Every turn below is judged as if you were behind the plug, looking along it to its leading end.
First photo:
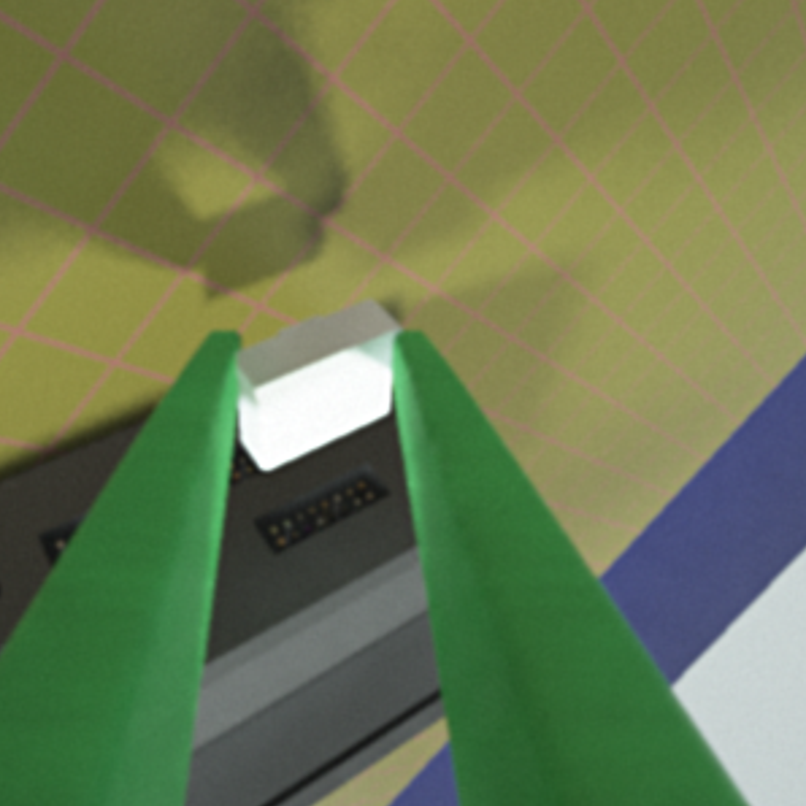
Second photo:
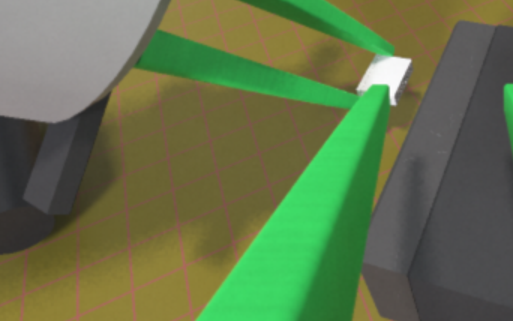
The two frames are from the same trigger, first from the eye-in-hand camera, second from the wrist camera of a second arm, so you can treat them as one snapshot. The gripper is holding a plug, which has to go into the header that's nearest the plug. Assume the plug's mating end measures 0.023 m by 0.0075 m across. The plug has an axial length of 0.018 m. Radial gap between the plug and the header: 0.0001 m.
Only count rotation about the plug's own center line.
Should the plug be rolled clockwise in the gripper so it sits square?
Yes

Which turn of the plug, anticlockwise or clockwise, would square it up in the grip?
Clockwise

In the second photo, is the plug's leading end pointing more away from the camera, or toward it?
Toward
